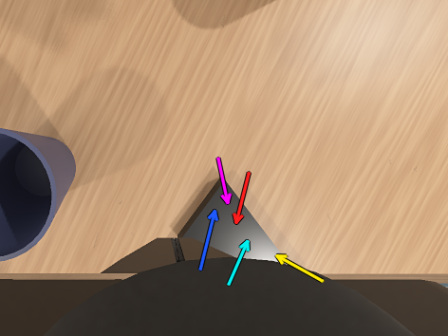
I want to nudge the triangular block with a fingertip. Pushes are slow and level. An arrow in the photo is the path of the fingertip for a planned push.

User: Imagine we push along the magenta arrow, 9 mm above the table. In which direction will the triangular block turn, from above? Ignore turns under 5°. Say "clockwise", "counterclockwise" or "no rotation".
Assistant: no rotation

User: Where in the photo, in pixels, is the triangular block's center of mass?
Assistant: (234, 232)
